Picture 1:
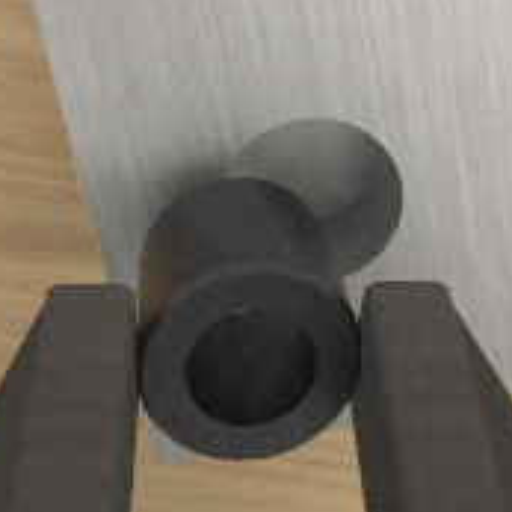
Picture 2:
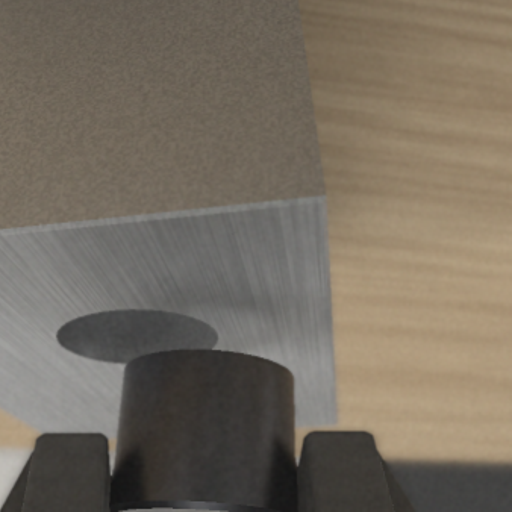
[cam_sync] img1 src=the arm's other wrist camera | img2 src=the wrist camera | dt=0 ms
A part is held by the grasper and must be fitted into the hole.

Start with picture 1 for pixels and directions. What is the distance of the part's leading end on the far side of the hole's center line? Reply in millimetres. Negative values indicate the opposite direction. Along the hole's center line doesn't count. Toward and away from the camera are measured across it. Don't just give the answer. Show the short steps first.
Picture 1: leading end at [235, 264], hole at [312, 203]
Picture 2: leading end at [208, 376], hole at [138, 339]
Let g be the gap along the axis, d the offset away from picture 1's camera, and s the offset to the right in picture 1
s ≈ -8.8 mm
In picture 1 it looks 4.1 mm out along the axis: 0.52 g + 0.85 d + 0.08 s = 4.1
In picture 2 it looks 3.9 mm out along the axis: 0.95 g - 0.32 d + 0.06 s = 3.9
Solving: g = 5.4 mm, d = 2.3 mm
Answer: 2.3

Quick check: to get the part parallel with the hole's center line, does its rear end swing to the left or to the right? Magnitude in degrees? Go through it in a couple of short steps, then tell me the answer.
Leading end at [235, 264]
10 mm back along its center line: [246, 333]
If it were straight, that would be at [238, 334]
The difference has a component of 7.6 px to the right
At about 11.34 px/mm, that's 7.6 / 11.34 = 0.7 mm
Its rear end leans asin(0.7 / 10) = 4° that way, so its leading end points to the left
Answer: 4° left

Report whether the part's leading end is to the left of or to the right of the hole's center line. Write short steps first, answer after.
Leading end at [235, 264], hole at [312, 203]
Gap along the axis ≈ 5.5 mm
Pushed straight in, it lands at [233, 233]
Its miss has a component of 81.8 px to the left
Scale that way ≈ 9.35 px/mm
Offset = 81.8 / 9.35 = 8.7 mm
Answer: left
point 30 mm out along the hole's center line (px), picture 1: [365, 432]
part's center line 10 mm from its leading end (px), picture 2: [204, 474]
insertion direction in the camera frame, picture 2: [-0.02, -0.82, 0.58]
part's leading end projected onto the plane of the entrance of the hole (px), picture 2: [207, 329]

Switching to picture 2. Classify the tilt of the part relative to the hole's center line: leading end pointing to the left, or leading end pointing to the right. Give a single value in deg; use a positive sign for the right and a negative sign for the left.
4

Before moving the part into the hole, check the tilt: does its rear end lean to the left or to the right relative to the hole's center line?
left
